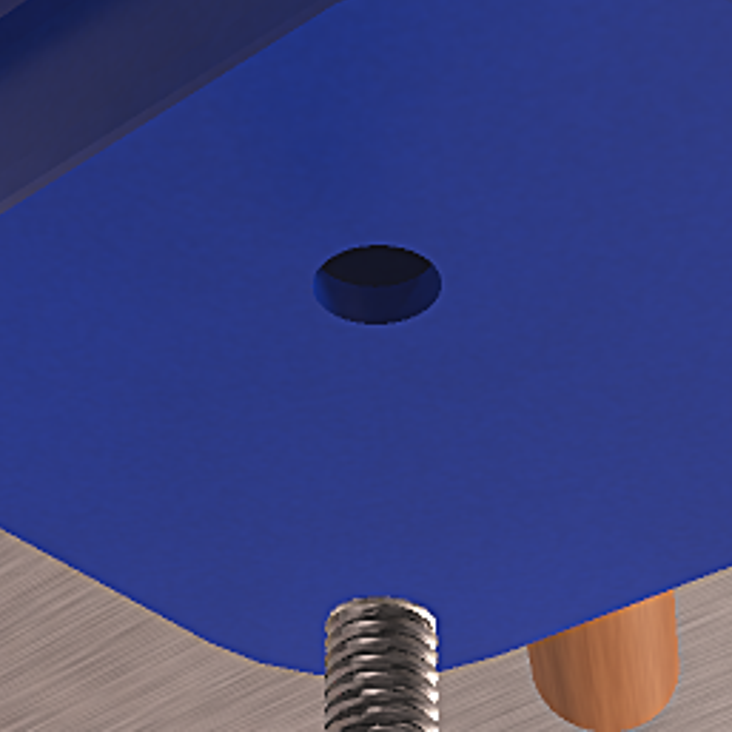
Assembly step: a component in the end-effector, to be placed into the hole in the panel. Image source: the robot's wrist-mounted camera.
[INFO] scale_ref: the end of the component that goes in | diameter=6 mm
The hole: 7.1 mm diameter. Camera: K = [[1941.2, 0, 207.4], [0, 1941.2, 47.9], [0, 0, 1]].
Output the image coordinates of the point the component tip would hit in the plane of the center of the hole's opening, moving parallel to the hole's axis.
[373, 379]
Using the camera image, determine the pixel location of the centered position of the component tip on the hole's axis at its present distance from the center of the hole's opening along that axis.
[385, 533]
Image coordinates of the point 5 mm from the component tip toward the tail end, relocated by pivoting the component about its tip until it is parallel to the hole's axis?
[384, 711]
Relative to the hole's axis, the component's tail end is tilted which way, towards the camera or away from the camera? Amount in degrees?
0°
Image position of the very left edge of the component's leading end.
[326, 620]
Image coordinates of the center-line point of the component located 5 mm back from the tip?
[381, 711]
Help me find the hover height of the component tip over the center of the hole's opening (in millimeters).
15.4
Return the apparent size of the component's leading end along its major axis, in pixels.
110
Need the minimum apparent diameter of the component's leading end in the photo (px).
54
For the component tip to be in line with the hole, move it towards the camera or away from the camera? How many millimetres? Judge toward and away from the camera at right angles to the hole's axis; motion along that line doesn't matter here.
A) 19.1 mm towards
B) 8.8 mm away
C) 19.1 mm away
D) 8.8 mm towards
D
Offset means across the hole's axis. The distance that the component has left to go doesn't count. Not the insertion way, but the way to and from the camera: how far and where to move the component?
8.8 mm closer to the camera
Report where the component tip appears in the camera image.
[381, 621]
